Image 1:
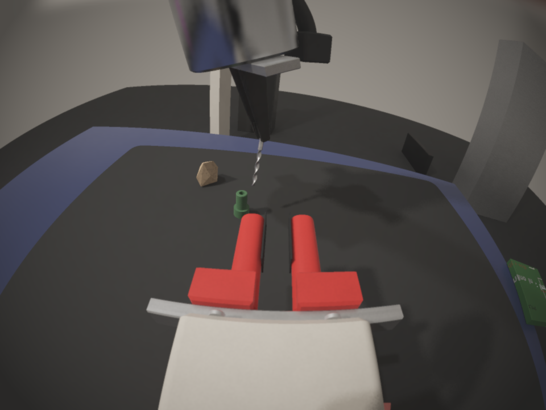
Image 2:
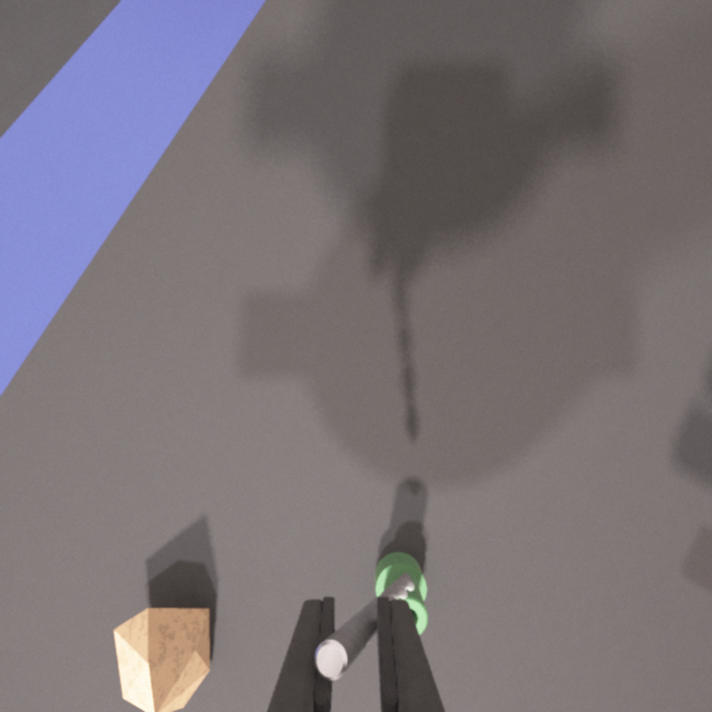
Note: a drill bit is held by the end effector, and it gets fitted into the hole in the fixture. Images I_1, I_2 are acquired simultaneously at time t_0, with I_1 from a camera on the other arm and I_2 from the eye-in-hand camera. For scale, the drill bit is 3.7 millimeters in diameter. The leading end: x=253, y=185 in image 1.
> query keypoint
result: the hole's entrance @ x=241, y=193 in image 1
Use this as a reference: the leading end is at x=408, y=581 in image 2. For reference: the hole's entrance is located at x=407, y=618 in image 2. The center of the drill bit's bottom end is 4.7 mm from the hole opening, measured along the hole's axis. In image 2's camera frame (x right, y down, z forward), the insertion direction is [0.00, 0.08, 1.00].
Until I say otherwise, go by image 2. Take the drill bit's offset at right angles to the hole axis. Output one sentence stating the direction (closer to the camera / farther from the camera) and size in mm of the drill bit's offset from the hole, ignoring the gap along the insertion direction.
The drill bit is 10 mm closer to the camera.
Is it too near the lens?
Yes
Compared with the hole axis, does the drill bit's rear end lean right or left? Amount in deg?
Left, 12 deg
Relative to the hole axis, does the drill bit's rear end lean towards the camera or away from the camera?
Towards
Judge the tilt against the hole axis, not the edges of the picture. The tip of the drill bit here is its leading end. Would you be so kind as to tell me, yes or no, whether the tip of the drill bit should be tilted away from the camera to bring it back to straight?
No
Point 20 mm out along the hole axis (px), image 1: x=242, y=171
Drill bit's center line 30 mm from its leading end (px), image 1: x=260, y=149
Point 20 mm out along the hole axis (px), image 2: x=421, y=678
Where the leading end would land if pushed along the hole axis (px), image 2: x=405, y=572
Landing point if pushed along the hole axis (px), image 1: x=253, y=190
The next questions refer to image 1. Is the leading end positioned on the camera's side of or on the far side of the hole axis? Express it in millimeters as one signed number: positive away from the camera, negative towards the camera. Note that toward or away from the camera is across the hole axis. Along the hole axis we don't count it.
4
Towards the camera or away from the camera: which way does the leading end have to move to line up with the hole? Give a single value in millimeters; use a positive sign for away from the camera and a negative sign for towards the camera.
-4
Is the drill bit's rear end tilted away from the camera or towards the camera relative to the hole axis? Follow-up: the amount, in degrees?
Away, 21 deg
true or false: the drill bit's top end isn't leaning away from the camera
false
